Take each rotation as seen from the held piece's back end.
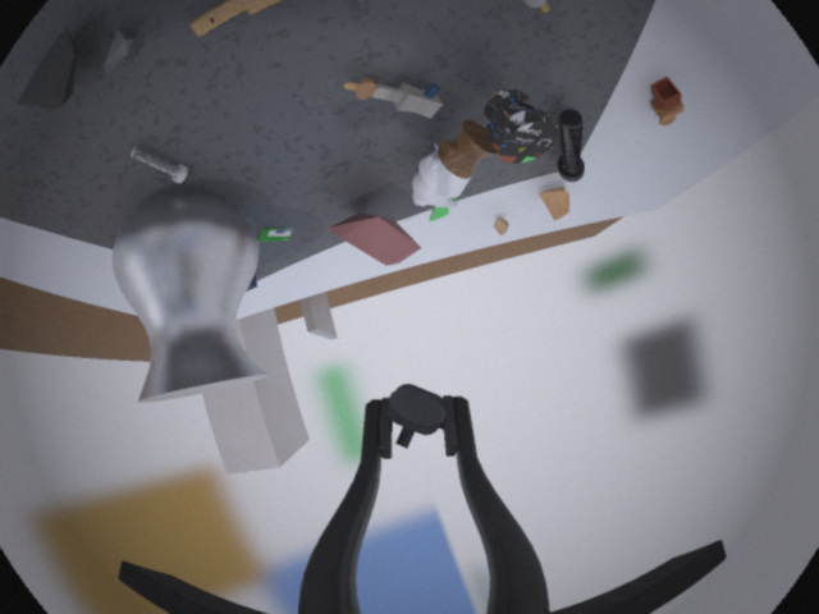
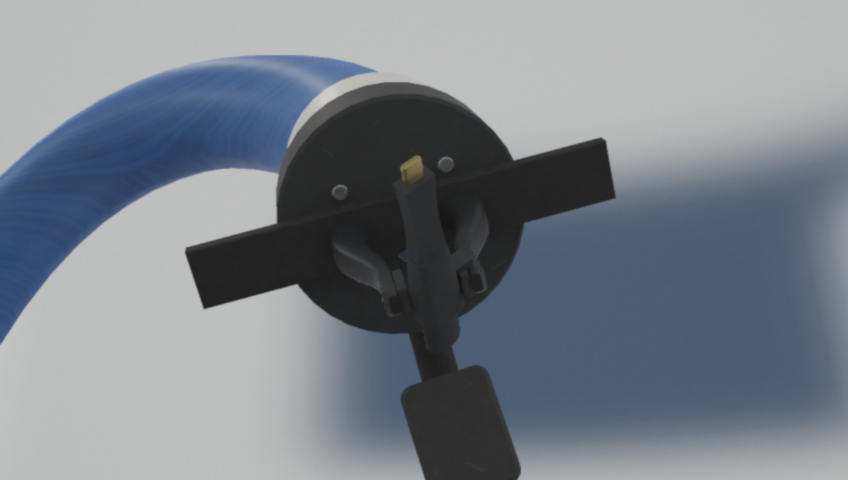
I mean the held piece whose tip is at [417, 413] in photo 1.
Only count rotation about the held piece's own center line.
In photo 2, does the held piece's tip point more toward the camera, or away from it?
toward

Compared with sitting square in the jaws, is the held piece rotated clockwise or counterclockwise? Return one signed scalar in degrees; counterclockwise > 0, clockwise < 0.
-25
